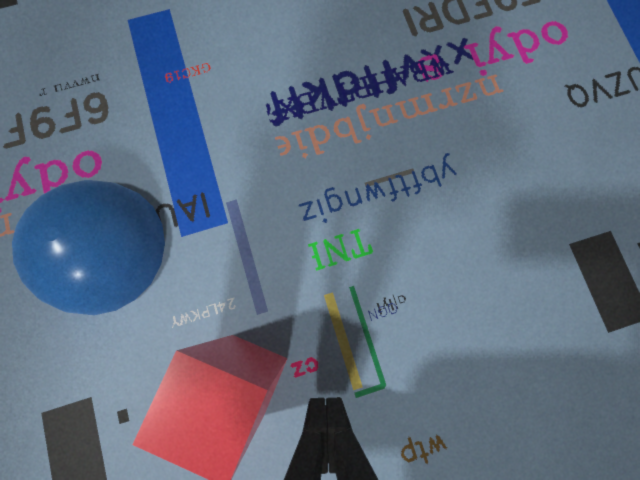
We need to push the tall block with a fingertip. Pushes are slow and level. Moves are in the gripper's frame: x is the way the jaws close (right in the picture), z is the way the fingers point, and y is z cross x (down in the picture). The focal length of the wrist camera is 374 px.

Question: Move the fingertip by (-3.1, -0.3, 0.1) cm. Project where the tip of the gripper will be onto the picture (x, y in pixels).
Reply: (254, 410)

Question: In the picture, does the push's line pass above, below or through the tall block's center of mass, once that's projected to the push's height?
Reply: Below it

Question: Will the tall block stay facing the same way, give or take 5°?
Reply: No

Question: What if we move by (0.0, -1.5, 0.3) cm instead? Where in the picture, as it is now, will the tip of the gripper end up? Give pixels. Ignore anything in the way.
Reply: (325, 380)

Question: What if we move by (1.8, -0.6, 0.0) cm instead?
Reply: (366, 402)

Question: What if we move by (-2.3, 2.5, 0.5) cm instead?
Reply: (276, 467)

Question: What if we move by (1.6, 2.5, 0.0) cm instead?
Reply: (363, 473)

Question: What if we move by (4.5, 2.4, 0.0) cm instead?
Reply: (430, 467)
